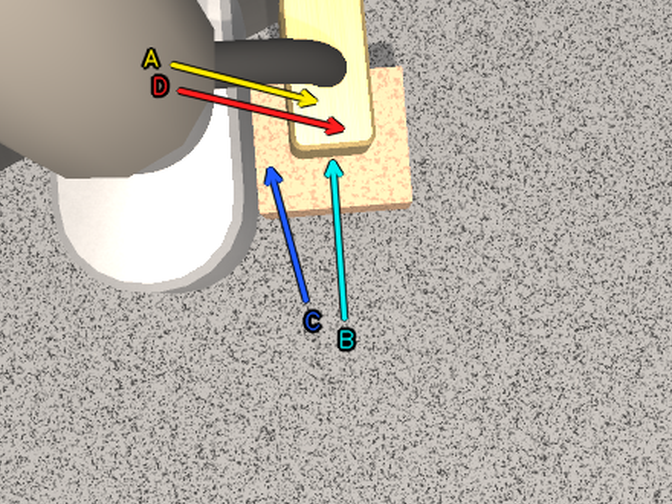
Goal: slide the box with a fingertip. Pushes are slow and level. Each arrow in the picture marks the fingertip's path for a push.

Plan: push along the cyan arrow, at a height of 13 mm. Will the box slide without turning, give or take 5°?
Yes.

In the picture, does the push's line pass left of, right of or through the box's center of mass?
Through it

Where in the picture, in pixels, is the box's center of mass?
(332, 145)

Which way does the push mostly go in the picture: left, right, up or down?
up

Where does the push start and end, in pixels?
From (344, 318) to (332, 162)
